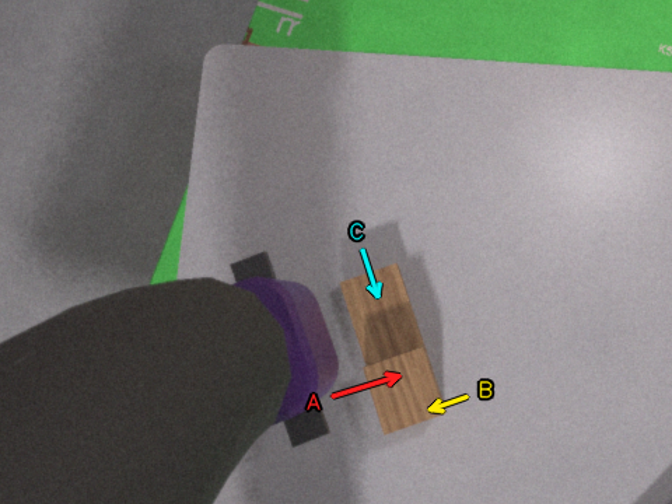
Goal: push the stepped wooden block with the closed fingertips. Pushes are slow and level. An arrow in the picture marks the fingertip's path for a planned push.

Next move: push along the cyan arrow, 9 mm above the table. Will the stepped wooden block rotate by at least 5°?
No.
